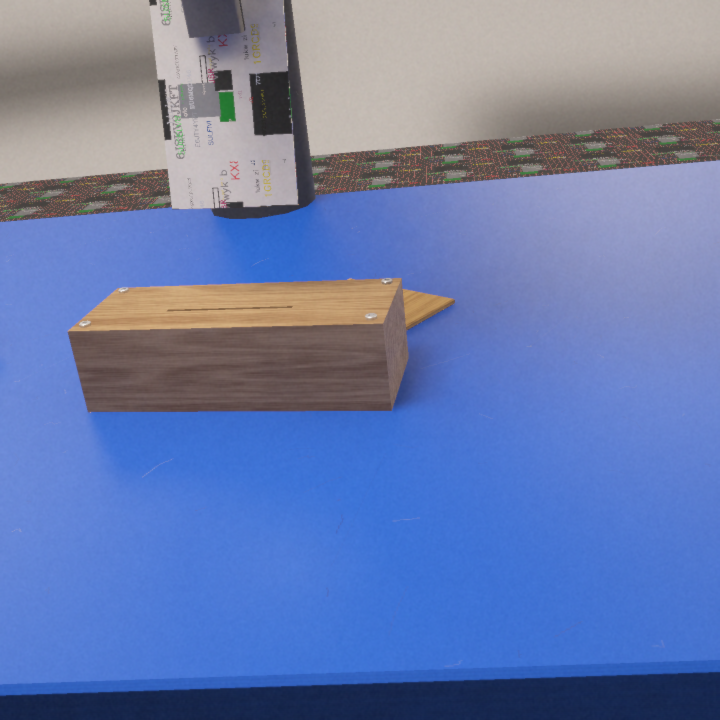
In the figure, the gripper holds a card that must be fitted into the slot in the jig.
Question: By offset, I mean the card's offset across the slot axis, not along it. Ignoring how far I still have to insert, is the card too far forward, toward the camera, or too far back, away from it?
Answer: It's too far back.
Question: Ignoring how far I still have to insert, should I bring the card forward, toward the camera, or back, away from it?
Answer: I should bring it forward.
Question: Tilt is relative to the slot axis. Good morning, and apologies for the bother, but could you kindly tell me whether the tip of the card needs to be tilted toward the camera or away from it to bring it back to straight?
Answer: Away
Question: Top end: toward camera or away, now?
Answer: away
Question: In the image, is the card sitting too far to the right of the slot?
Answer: Yes
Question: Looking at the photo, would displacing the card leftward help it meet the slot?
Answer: Yes
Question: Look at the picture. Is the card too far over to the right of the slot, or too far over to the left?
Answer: right
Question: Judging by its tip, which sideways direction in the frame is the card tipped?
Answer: Left
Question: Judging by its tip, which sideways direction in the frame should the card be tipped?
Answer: Right
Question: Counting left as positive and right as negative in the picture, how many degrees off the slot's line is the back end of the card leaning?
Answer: -4.1°
